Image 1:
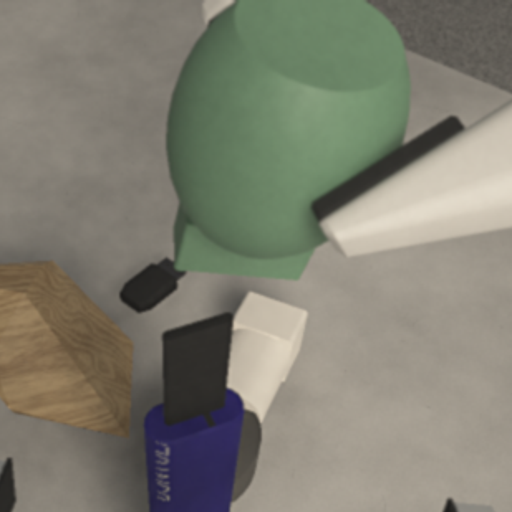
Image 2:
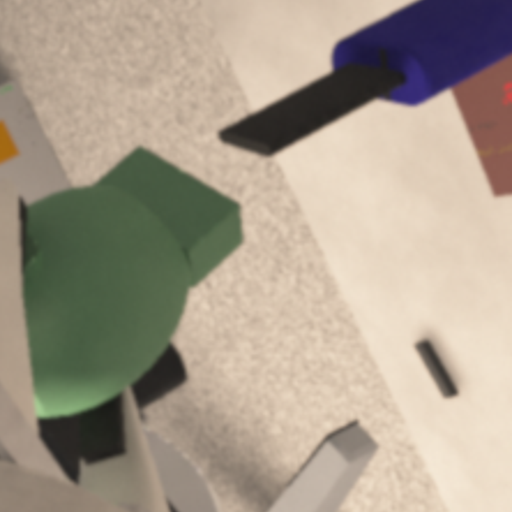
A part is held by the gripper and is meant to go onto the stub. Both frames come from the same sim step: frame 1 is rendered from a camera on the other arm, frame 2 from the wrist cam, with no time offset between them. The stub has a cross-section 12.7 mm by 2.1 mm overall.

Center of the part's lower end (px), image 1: (235, 253)
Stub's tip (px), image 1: (198, 325)
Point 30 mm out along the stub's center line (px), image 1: (204, 175)
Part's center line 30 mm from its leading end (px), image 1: (299, 89)
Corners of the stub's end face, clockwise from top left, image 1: (160, 332), (230, 310), (235, 319), (165, 341)
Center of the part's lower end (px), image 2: (191, 192)
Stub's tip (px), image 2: (243, 143)
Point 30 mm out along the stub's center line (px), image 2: (75, 233)
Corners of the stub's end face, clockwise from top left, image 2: (216, 129), (269, 145), (271, 159), (219, 142)
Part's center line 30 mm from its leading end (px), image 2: (35, 329)
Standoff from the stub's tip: 13.8 mm
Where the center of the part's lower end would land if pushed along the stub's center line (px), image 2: (268, 150)
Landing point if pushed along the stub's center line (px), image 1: (230, 314)
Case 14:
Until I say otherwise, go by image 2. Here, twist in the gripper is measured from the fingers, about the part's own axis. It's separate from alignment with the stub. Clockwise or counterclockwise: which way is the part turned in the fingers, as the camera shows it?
clockwise
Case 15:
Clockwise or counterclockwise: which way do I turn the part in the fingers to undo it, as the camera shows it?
counterclockwise
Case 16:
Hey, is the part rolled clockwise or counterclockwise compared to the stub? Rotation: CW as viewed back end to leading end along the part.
Clockwise
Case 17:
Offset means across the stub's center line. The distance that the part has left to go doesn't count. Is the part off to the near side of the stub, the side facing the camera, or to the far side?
near
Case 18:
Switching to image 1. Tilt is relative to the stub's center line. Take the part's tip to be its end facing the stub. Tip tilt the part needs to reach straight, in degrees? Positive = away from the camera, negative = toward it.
-7°
